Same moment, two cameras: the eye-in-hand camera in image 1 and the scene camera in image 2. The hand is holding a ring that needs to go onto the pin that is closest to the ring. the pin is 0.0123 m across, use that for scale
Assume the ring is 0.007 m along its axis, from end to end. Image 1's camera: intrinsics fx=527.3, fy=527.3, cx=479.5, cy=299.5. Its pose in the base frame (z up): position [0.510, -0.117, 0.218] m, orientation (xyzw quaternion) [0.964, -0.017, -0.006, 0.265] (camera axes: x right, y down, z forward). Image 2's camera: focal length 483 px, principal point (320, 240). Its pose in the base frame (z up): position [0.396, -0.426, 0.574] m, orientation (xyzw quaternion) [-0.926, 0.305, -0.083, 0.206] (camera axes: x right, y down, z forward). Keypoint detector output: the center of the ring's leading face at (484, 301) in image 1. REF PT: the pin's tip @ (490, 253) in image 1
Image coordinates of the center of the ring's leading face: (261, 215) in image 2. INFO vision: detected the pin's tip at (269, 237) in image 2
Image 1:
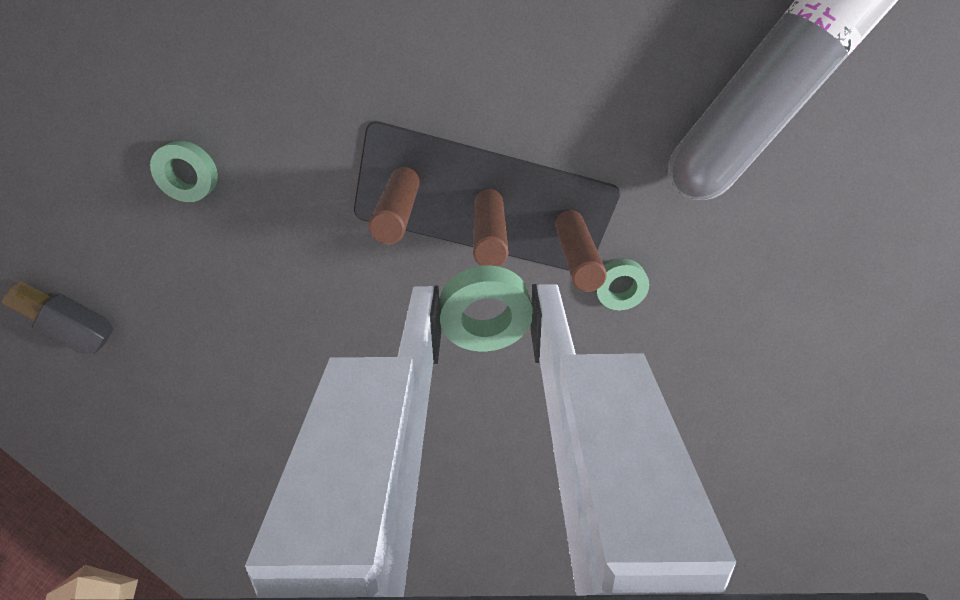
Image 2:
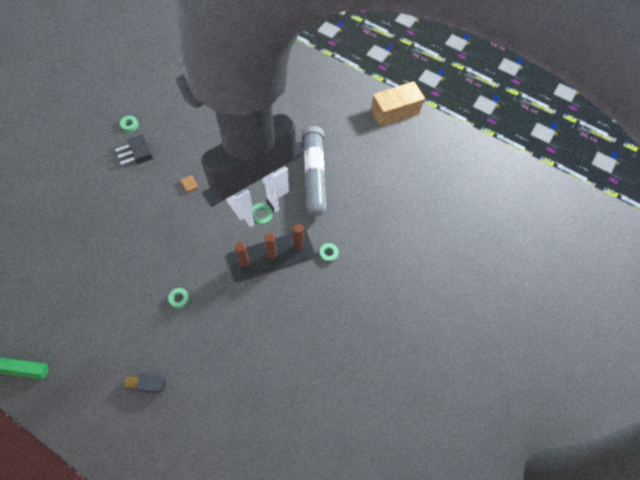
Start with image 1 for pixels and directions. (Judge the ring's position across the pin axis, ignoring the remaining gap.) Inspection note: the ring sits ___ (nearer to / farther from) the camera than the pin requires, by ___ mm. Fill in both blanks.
Nearer to, 7.8 mm
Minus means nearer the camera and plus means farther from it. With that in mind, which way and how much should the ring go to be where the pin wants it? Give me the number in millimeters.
+7.8 mm
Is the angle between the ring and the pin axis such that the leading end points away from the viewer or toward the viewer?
Toward
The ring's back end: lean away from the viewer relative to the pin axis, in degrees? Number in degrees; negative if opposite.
9
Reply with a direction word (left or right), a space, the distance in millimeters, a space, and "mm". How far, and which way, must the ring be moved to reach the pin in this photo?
right 2.3 mm
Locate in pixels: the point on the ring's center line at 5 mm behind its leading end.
(486, 313)
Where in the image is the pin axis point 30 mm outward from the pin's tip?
(492, 297)
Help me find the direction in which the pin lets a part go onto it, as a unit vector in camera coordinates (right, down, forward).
[0.00, -0.51, 0.86]
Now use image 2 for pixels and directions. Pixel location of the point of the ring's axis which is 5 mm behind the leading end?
(261, 213)
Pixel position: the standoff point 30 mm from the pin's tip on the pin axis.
(267, 225)
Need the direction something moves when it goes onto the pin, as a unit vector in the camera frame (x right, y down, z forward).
[-0.03, 0.43, 0.90]
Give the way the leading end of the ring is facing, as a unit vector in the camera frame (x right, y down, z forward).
[-0.19, 0.35, 0.92]
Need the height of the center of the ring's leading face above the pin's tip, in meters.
0.0451 m
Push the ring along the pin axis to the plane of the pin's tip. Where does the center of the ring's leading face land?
(264, 233)
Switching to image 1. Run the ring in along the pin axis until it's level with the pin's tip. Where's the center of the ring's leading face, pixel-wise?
(483, 233)
